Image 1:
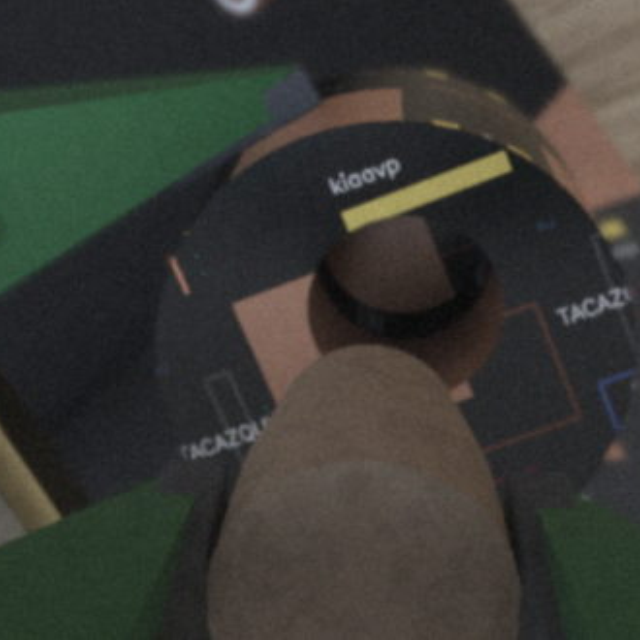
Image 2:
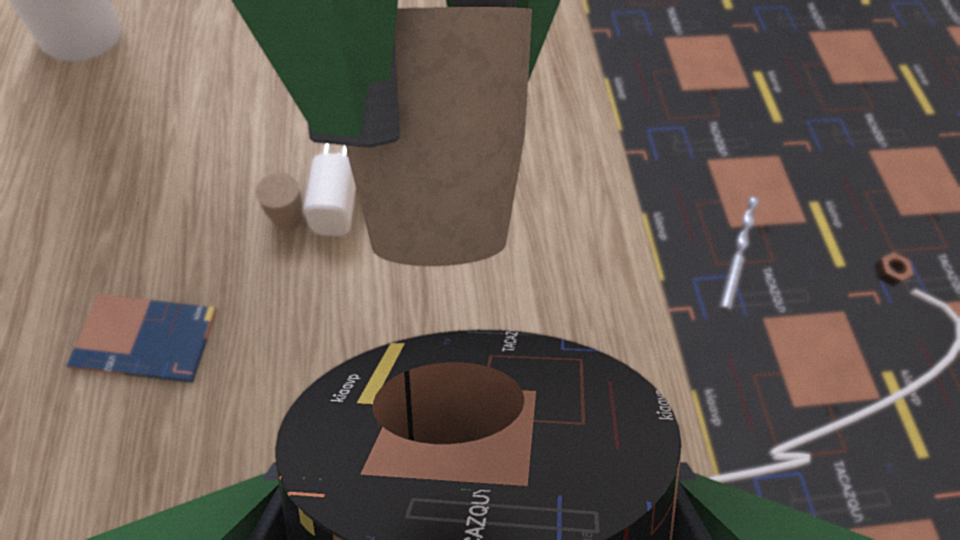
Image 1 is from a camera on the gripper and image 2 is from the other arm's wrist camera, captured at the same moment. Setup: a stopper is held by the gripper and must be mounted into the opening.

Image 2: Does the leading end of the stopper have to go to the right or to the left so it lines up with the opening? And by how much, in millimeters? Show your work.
Leading end at [439, 243], opening at [448, 398]
Gap along the axis ≈ 30.5 mm
Pushed straight in, it lands at [447, 415]
Its miss has a component of 2.4 px to the left
Scale that way ≈ 5.79 px/mm
Offset = 2.4 / 5.79 = 0.4 mm
So: 0.4 mm right
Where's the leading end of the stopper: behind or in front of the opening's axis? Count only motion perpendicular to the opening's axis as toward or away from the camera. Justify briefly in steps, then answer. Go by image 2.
Image 2: leading end at [439, 243], opening at [448, 398]
Image 1: leading end at [368, 429], opening at [405, 309]
Let g be the gap along the axis, d the offset away from image 2's camera, and s the offset to the right in image 2
s ≈ -0.4 mm
In image 2 it looks 23.3 mm out along the axis: 0.85 g + 0.52 d = 23.3
In image 1 it looks -4.5 mm across the axis (right is positive): 0.85 d + 0.52 s = -4.5
Solving: g = 30.5 mm, d = -5.0 mm
So: in front
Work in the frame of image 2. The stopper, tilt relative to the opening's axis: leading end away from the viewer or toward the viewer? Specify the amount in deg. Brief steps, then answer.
If it were straight, the stopper would be seen about 72° from end-on
It's seen about 72° from end-on
Its tail end leans 72 - 72 = 0°
So: 0°
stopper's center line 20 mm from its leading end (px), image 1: [365, 525]
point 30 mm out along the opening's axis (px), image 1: [407, 408]
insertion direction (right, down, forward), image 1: [0.03, -0.22, 0.98]
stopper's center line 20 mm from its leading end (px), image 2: [433, 109]
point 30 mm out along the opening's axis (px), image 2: [441, 236]
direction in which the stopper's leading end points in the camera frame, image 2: [0.02, 0.94, 0.34]
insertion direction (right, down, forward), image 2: [0.02, 0.94, 0.35]
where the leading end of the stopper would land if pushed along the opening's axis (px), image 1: [372, 326]
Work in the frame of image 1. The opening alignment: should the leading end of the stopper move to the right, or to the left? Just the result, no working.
right
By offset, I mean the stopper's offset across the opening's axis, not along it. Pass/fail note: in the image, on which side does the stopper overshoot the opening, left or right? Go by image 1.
Left
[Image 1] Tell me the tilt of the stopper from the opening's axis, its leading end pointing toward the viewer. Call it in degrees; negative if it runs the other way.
0
